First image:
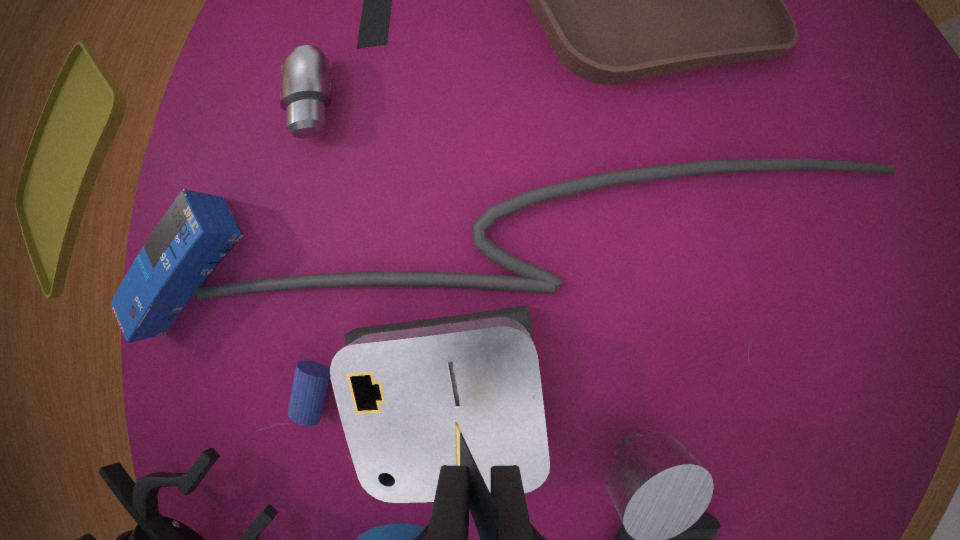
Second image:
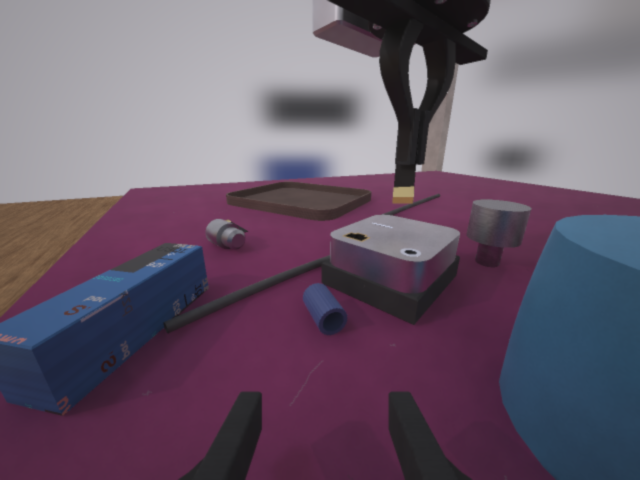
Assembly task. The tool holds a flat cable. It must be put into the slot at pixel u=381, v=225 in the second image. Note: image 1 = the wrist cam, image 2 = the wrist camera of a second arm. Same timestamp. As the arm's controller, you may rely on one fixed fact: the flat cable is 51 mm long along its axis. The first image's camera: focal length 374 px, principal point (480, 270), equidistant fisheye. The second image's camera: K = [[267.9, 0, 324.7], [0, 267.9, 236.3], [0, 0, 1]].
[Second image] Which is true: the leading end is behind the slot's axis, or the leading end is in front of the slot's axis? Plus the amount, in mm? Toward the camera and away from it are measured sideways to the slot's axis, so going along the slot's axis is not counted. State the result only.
in front, 5.2 mm
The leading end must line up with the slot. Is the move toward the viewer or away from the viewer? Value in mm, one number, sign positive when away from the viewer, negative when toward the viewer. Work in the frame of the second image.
+5.2
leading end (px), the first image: (456, 446)
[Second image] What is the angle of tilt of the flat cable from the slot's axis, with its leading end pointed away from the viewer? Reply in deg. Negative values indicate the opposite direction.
-16
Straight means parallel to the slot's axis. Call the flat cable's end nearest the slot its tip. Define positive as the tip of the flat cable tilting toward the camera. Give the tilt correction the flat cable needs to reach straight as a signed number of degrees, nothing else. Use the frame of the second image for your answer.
-16
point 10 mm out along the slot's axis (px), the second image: (383, 210)
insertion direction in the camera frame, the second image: [-0.01, 0.94, 0.35]
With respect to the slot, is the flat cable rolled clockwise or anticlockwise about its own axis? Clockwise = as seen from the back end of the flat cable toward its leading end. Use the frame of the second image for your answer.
clockwise
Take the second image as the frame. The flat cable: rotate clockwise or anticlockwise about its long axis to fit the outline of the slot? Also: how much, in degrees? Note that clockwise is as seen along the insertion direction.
anticlockwise, 8 degrees
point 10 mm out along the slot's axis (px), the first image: (450, 396)
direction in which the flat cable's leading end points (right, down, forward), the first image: [-0.18, 0.13, 0.97]
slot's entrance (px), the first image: (453, 385)
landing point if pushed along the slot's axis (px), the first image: (461, 421)
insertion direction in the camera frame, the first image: [0.04, -0.04, 1.00]
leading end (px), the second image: (402, 203)
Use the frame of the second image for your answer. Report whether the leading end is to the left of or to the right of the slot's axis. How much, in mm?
right, 11.4 mm
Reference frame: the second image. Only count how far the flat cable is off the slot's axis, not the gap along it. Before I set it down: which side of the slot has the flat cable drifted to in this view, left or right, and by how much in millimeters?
Right, 11.4 millimeters
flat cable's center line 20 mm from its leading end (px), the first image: (467, 473)
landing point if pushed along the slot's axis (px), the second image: (399, 229)
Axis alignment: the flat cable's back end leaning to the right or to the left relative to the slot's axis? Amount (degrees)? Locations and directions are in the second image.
left, 1 degree
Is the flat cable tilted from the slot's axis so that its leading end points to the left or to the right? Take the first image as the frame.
left
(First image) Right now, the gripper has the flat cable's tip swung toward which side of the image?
Left
